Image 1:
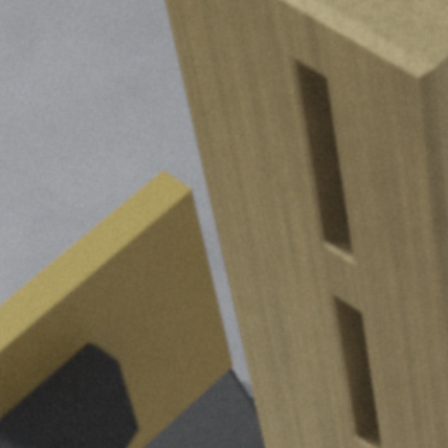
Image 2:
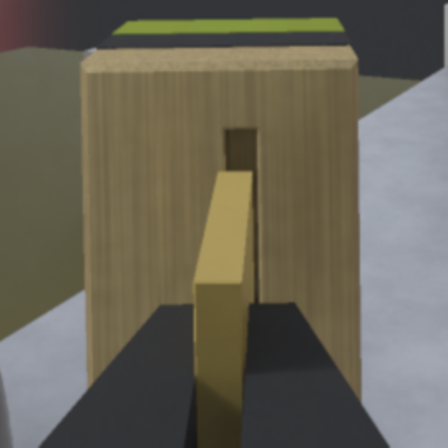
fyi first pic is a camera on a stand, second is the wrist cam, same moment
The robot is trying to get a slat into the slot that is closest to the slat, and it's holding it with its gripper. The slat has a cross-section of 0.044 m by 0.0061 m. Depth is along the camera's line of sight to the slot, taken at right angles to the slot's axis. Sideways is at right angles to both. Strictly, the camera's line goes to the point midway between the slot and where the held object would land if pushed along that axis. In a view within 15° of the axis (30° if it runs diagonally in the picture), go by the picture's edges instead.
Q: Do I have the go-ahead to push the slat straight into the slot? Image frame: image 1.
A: Yes. It's lined up and straight, so guide it straight in.
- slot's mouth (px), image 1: (323, 165)
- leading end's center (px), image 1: (200, 271)
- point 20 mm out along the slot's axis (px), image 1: (237, 240)
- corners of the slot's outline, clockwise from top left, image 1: (291, 59), (324, 78), (352, 262), (322, 242)
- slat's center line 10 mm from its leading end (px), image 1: (154, 311)
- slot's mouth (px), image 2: (242, 233)
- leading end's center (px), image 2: (236, 292)
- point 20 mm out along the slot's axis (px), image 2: (238, 274)
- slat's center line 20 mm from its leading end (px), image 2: (230, 351)
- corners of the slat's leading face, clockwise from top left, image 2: (218, 171), (252, 171), (255, 412), (221, 412)
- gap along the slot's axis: 28 mm
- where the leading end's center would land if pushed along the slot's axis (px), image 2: (242, 231)
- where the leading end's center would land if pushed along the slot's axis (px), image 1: (323, 163)
